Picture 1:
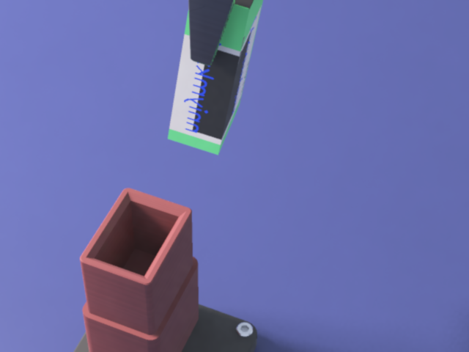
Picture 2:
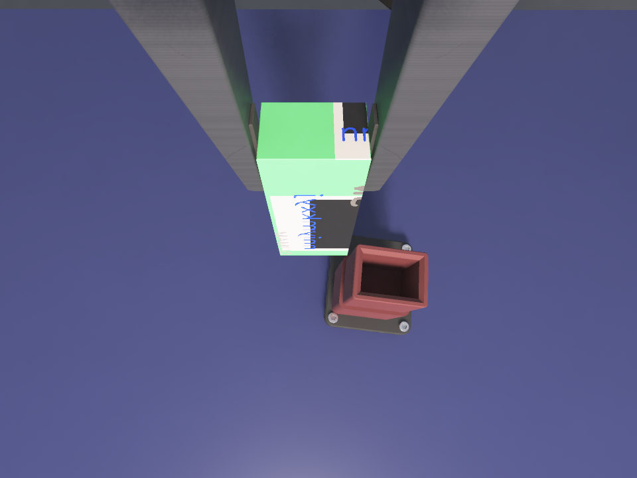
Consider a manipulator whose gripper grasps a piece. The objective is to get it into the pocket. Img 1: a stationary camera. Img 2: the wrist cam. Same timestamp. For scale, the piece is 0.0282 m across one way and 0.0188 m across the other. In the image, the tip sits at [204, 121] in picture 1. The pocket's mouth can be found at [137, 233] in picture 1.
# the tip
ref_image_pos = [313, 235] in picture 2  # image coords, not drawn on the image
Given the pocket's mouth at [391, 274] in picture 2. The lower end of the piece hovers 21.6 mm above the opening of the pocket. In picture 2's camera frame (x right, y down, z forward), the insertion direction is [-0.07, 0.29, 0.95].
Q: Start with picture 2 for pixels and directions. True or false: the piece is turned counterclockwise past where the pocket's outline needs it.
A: True

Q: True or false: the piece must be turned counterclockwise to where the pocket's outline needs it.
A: False

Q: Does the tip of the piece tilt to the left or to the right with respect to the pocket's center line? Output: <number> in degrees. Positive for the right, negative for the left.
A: +4

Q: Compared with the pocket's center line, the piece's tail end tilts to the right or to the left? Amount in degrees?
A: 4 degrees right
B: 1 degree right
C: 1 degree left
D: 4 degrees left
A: D

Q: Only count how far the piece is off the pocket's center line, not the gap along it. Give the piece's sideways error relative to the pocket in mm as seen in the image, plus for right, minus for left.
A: -39.9 mm

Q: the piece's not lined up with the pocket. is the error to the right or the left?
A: to the left

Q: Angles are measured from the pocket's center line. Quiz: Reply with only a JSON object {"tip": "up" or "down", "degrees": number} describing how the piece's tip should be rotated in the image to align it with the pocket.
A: {"tip": "up", "degrees": 7}

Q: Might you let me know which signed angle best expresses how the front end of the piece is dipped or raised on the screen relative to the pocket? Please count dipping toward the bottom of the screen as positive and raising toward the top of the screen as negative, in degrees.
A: +7°

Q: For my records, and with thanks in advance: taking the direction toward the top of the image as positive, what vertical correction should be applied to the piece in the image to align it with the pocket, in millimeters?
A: -13.0 mm

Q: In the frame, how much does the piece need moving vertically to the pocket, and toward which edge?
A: 13.0 mm, toward the bottom edge
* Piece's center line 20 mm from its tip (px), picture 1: [212, 80]
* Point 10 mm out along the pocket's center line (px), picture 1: [135, 215]
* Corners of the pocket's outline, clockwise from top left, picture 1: [130, 196], [178, 213], [144, 273], [93, 255]
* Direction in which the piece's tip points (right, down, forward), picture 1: [-0.16, 0.68, 0.72]
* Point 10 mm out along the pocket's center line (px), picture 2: [397, 270]
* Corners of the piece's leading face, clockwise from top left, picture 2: [282, 215], [345, 215], [347, 255], [280, 255]
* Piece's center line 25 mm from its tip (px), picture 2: [313, 206]
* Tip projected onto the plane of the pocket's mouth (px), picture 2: [310, 248]
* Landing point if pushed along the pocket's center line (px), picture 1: [204, 162]

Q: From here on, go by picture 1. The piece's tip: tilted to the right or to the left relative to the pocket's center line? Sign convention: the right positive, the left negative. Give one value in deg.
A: -8

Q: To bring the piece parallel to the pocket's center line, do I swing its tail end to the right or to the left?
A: Left
